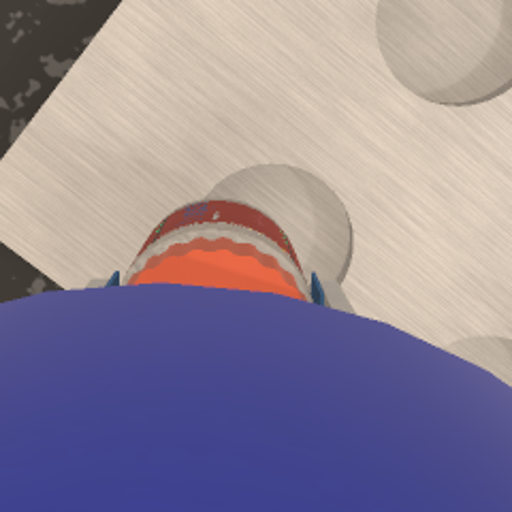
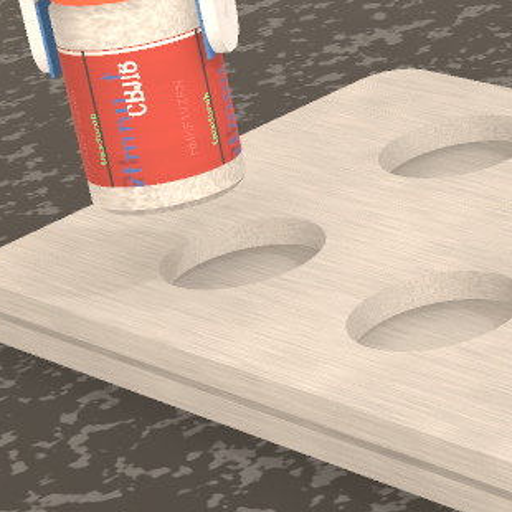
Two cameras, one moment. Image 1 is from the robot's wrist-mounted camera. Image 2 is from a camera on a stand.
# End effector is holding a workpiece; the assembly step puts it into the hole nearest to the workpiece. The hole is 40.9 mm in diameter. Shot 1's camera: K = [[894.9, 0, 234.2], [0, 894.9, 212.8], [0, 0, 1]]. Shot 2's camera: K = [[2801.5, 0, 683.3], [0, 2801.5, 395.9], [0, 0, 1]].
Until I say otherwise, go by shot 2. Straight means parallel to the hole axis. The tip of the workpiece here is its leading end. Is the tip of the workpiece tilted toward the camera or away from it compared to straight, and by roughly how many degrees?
Toward the camera, 5°
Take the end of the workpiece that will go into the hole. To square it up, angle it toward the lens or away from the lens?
Away from the lens
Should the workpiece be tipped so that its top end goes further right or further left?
left
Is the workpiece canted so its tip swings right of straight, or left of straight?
Left
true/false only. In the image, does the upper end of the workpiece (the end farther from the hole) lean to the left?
false
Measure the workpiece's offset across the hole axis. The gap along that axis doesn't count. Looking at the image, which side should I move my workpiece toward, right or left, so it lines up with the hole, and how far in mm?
Right, 13 mm
